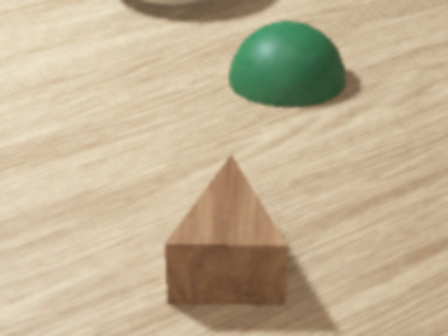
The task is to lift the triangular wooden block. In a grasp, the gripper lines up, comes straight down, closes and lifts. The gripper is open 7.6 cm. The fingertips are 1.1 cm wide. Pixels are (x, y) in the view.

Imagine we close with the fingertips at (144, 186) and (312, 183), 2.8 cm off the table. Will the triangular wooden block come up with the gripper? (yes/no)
yes
